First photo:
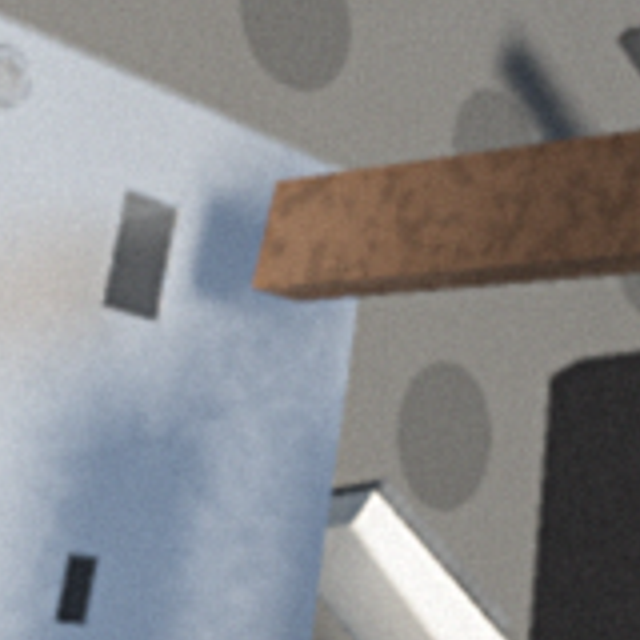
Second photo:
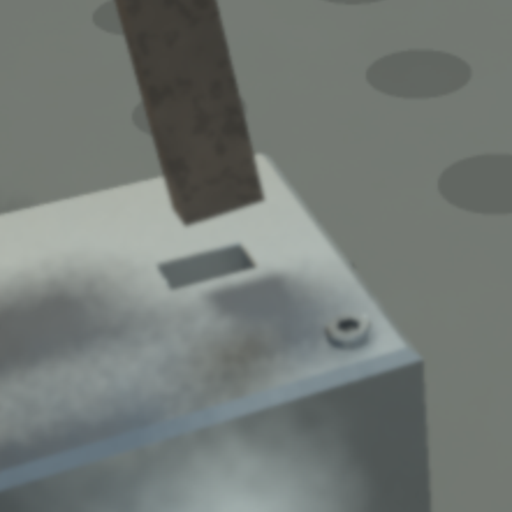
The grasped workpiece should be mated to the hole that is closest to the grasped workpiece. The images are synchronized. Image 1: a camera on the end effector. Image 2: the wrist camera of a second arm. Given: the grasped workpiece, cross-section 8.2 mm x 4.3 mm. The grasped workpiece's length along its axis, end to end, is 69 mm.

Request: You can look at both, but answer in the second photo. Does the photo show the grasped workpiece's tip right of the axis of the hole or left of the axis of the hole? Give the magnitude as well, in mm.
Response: Right, 2.0 mm

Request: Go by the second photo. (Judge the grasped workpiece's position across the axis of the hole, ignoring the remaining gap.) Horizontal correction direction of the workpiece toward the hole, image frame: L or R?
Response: L

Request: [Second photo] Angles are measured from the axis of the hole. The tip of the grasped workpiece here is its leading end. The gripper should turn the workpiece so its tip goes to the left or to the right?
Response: So the tip goes to the left.

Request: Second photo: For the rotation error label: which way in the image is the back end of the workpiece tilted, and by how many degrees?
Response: Left, 6°

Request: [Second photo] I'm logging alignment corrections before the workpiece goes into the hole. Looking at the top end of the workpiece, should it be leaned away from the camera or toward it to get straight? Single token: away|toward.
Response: toward

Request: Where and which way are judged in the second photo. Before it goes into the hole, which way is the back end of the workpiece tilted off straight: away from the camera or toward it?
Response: The back end is tilted 3° away from the camera.

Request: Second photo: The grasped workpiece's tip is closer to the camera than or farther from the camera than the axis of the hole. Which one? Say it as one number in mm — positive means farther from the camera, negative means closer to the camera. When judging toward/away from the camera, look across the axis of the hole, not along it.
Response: -4.0
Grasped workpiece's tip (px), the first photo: (286, 241)
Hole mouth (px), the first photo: (143, 255)
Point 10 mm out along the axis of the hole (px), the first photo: (243, 236)
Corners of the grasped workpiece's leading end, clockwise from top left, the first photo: (276, 180), (320, 197), (297, 302), (251, 288)
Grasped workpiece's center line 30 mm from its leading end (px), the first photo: (598, 206)
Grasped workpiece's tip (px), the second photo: (218, 204)
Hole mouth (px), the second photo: (206, 265)
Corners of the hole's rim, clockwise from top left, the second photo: (157, 264), (240, 242), (256, 266), (171, 289)
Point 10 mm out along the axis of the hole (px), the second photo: (195, 184)
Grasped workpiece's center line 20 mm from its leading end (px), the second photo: (171, 23)
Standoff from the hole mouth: 9.8 mm
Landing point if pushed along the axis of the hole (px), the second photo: (229, 284)
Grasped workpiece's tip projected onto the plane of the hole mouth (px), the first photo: (190, 259)

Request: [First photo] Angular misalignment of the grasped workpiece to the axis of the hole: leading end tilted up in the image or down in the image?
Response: Up

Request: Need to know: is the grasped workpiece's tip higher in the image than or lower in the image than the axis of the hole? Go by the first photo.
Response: Lower
